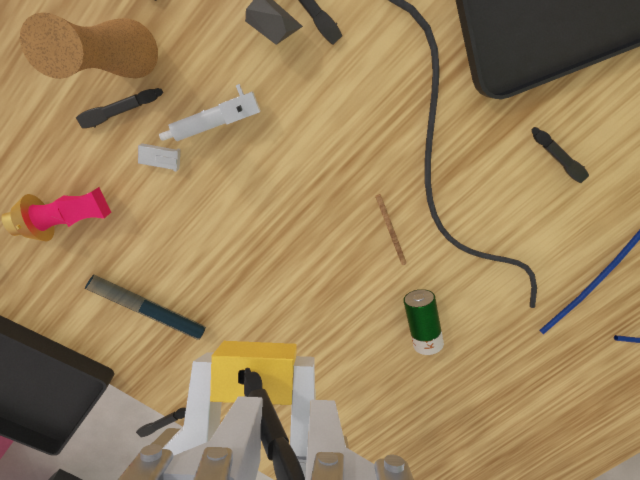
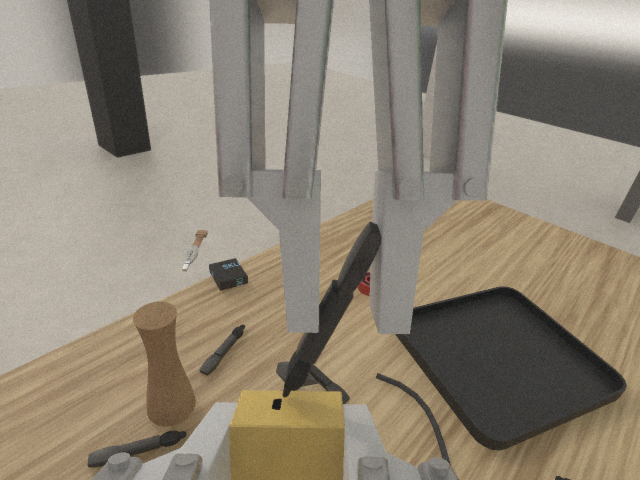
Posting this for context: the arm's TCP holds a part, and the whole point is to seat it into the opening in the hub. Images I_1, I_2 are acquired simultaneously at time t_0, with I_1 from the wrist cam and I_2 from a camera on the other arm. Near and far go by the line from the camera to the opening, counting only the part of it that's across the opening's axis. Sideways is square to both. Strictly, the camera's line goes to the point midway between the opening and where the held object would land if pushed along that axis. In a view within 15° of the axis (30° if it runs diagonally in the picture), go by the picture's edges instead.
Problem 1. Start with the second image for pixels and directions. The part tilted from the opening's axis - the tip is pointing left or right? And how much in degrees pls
22.3° left

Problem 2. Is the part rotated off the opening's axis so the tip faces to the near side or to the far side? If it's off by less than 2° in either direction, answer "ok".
far side

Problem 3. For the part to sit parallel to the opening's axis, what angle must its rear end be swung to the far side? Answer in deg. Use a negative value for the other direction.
16.3

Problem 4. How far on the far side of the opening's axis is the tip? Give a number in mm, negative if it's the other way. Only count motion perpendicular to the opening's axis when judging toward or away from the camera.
2.9

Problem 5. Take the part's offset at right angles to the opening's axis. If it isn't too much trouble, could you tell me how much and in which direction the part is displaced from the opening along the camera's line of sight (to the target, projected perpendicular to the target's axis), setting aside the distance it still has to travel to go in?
2.9 mm away from the camera

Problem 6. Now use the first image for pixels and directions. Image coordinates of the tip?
(245, 370)

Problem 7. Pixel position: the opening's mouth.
(241, 376)

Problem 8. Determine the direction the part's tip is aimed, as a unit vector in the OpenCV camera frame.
[-0.39, -0.28, 0.88]

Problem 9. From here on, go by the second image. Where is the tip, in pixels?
(284, 393)

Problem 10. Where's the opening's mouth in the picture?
(276, 404)

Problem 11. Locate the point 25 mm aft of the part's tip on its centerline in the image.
(317, 334)

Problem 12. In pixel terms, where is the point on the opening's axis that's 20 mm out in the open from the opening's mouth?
(276, 342)

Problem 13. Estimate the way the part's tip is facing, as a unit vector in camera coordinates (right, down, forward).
[-0.41, 0.83, 0.38]

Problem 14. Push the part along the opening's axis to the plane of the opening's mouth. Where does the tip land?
(284, 398)

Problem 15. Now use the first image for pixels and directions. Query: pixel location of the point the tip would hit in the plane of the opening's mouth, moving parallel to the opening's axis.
(246, 369)

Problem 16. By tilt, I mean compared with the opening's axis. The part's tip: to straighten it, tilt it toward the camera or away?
Away, by 1.9°.

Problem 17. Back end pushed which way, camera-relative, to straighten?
Toward the camera.
